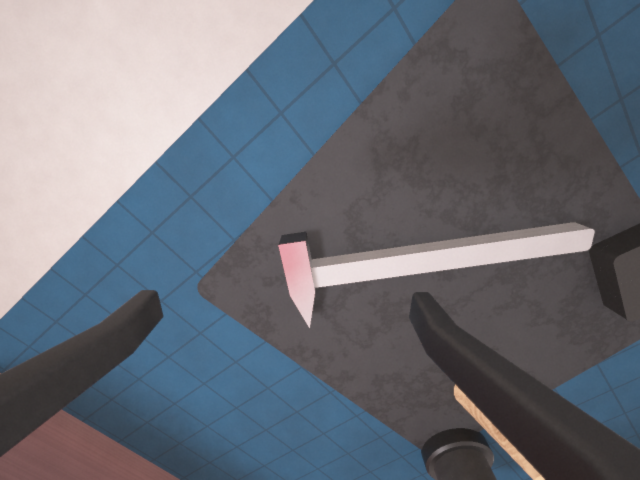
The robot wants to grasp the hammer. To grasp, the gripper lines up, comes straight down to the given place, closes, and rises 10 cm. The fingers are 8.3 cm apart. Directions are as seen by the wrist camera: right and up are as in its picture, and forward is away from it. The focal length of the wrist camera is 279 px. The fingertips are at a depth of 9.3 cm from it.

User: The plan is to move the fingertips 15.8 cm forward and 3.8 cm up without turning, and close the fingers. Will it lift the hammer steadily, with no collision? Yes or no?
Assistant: No
